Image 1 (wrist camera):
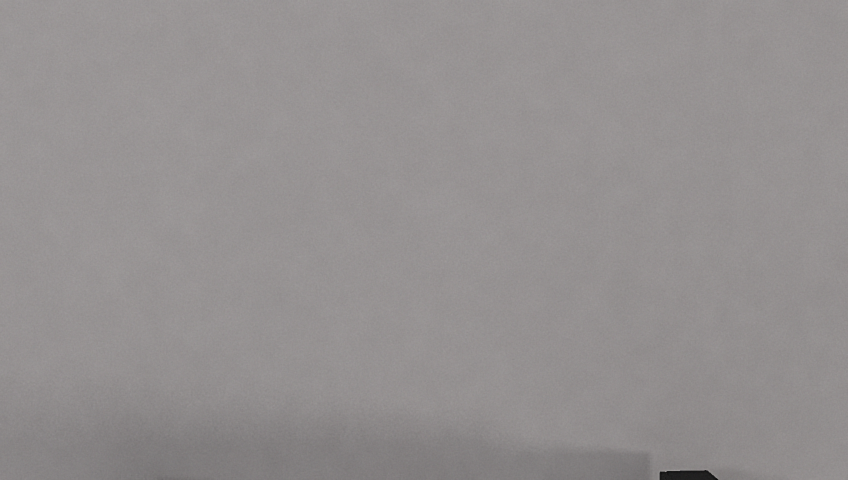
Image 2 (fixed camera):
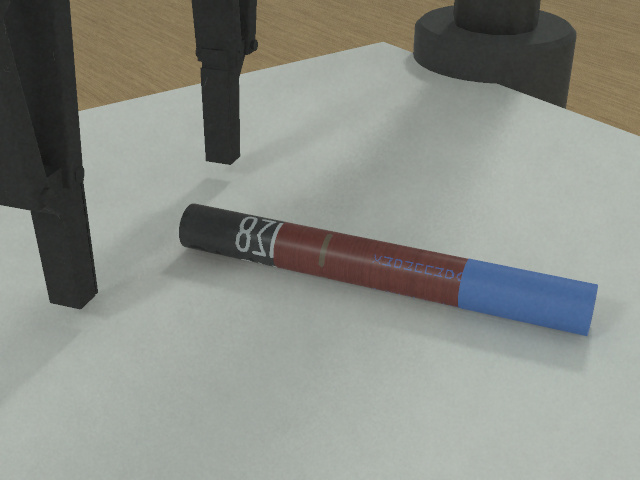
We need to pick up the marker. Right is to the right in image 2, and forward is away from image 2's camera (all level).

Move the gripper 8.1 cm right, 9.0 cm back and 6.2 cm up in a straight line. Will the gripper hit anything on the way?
No.
